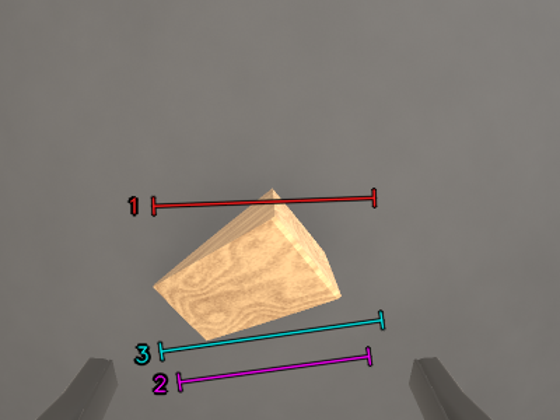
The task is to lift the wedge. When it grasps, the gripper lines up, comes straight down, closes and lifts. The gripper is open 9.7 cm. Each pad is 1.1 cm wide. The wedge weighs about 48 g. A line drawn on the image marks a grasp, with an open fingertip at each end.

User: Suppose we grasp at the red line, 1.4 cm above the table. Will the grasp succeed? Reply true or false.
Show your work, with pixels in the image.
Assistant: Open fingertips: (153, 206) and (374, 198)
Way in: clear.
The fingers overlap it by 3.3 cm from their tips.
They meet a corner or a slope.
That's too steep for friction to hold.
Answer: false
